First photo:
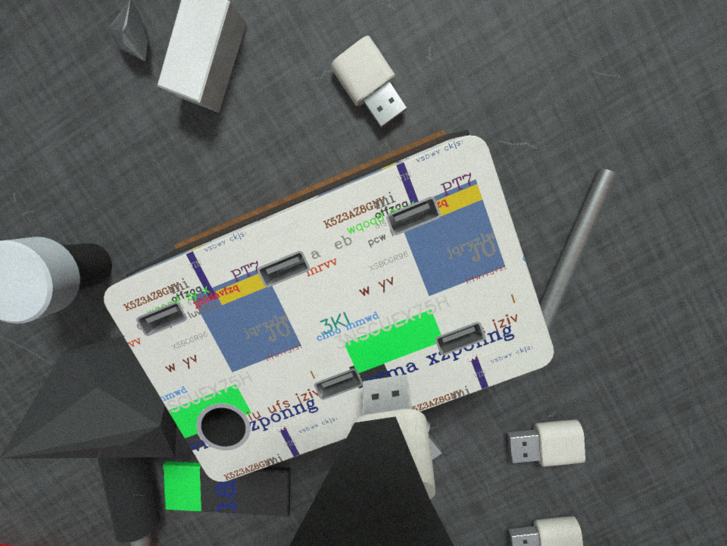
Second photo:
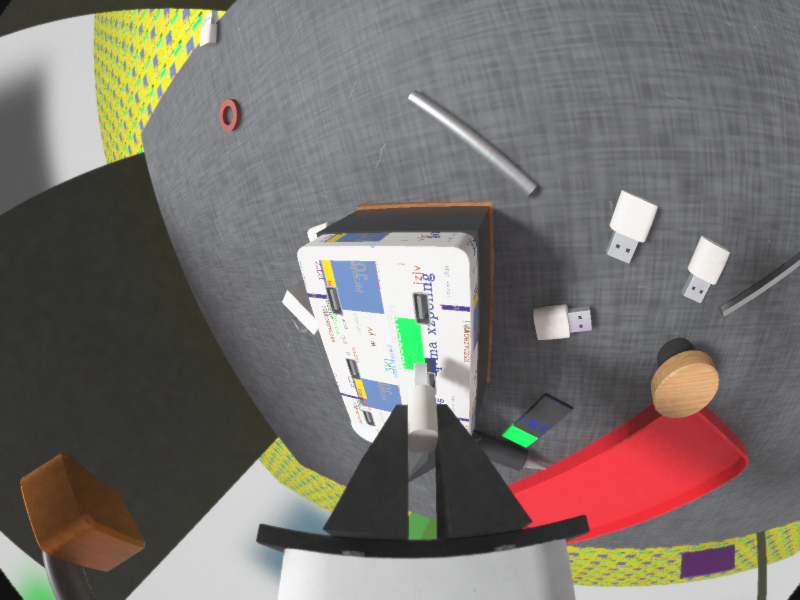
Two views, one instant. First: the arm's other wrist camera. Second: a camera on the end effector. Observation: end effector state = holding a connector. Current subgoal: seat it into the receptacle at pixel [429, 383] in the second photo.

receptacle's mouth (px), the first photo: (338, 384)
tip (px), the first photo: (386, 382)
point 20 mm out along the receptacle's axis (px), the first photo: (334, 426)
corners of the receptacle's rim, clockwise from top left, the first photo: (315, 384), (354, 369), (361, 384), (322, 398)
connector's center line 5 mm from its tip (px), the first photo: (387, 398)
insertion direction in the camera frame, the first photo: [0.00, -0.25, 0.97]
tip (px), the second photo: (419, 372)
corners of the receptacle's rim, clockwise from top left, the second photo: (422, 372), (434, 373), (436, 394), (425, 392)
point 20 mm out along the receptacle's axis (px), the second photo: (414, 418)
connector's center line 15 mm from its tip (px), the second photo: (421, 405)
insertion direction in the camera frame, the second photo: [0.35, -0.47, 0.81]
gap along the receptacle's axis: 8.7 mm
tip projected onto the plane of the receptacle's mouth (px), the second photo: (426, 358)
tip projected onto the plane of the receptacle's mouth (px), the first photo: (384, 366)
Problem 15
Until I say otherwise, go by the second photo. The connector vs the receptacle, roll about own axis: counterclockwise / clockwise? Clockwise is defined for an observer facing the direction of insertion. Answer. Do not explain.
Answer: clockwise
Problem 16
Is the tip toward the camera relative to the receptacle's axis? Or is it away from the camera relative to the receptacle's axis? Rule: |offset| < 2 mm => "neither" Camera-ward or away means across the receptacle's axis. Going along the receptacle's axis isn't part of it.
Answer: toward
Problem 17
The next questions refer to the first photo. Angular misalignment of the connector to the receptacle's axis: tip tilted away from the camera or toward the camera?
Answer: toward
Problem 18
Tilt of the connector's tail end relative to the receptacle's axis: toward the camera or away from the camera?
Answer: away
